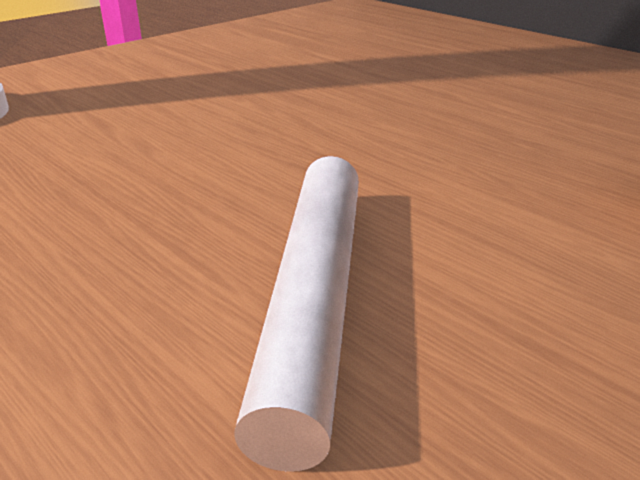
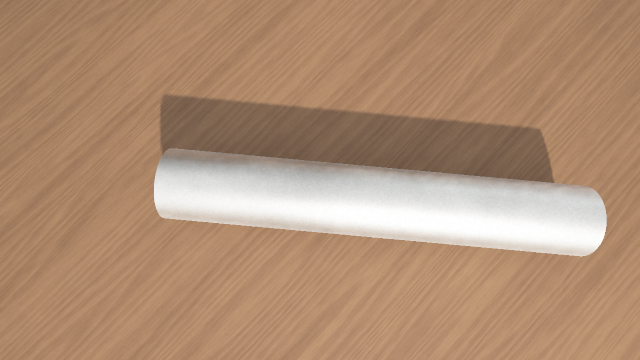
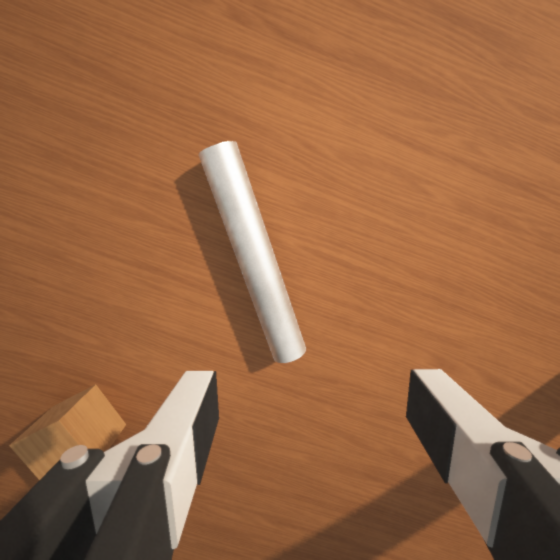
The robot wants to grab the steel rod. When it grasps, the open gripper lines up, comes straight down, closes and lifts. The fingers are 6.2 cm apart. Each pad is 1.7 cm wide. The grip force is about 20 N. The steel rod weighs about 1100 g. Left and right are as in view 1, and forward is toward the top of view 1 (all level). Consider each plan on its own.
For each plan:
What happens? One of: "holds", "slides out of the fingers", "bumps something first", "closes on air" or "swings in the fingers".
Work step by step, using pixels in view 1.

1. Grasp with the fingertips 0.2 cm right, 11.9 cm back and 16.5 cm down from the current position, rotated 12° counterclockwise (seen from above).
Open fingertips: [157, 426] and [345, 459]
Their height above the table: 1.7 cm
Way in: clear.
The fingers overlap it by 1.4 cm from their tips.
Width at the pads: 3.1 cm
Once gripped, the pads press on it about 5° from head-on.
Weight: about 1100 g
Center of mass: [313, 274], 9.0 cm horizontally from the middle of where it's gripped
That's more twist than the pads can resist.
Answer: swings in the fingers

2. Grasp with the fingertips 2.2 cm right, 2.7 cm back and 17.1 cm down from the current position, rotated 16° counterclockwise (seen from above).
Open fingertips: [246, 276] and [382, 288]
Their height above the table: 1.1 cm
Way in: clear.
The fingers overlap it by 2.0 cm from their tips.
Width at the pads: 3.1 cm
Once gripped, the pads press on it head-on.
Weight: about 1100 g
Center of mass: [313, 274], 0.1 cm horizontally from the middle of where it's gripped
The pads can hold that.
Answer: holds
